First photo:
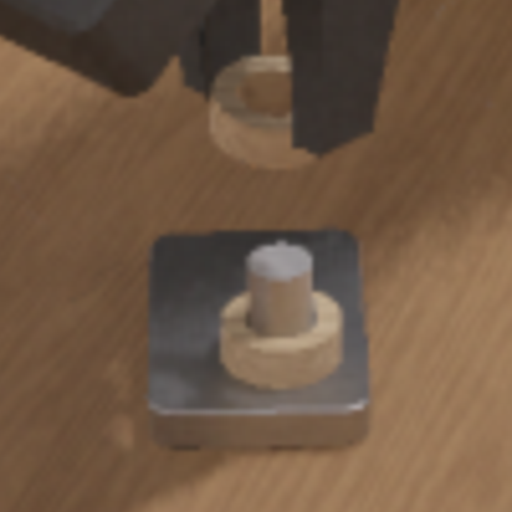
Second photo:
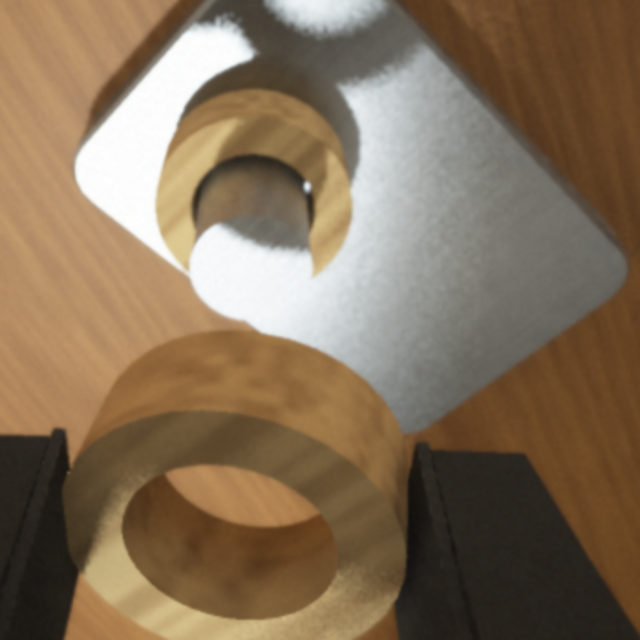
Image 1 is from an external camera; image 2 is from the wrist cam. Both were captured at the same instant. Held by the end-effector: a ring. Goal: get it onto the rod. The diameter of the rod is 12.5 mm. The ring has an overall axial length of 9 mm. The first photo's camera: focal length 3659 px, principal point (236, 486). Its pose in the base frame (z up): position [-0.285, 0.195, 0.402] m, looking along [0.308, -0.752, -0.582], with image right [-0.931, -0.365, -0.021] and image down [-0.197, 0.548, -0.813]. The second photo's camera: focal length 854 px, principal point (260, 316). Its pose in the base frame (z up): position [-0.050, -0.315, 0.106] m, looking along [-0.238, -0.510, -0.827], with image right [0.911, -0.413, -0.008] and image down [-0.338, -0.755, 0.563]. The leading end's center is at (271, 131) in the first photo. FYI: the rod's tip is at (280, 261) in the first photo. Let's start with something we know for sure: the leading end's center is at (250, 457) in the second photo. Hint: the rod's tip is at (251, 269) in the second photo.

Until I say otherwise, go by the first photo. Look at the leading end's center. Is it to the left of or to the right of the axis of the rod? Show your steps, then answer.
Leading end at (271, 131), rod at (280, 261)
Gap along the axis ≈ 28.9 mm
Pushed straight on, it lands at (273, 263)
Its miss has a component of 6.6 px left
Scale that way ≈ 5.26 px/mm
Offset = 6.6 / 5.26 = 1.3 mm
Answer: left
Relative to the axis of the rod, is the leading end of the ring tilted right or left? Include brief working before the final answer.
Leading end at (271, 131)
10 mm back along its center line: (275, 87)
If it were straight, that would be at (270, 84)
The difference has a component of 4.9 px right
At about 5.44 px/mm, that's 4.9 / 5.44 = 0.9 mm
Its back end leans asin(0.9 / 10) = 5° that way, so its leading end points left
Answer: left
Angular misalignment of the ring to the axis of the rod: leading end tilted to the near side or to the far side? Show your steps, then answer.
If it were straight, the ring would be seen about 60° from end-on
It's seen about 53° from end-on
Its back end leans 60 - 53 = 7° to the near side, so its leading end points to the far side
Answer: far side
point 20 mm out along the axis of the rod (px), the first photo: (278, 170)
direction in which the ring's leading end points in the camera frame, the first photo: [-0.07, 0.73, 0.68]
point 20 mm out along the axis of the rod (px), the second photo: (247, 394)
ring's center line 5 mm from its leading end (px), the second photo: (238, 506)
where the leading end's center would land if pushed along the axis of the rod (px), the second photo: (255, 258)
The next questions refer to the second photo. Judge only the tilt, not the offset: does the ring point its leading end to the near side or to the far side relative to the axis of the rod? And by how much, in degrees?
far side, 1°
